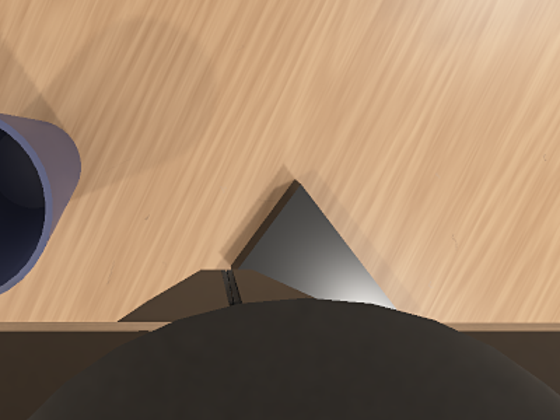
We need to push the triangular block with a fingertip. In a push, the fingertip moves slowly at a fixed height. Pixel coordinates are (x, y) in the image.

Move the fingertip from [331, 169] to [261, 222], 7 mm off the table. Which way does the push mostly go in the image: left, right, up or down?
left

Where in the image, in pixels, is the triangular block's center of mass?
[314, 261]

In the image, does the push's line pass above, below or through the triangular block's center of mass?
Above it

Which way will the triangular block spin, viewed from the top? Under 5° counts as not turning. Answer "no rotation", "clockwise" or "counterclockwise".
counterclockwise
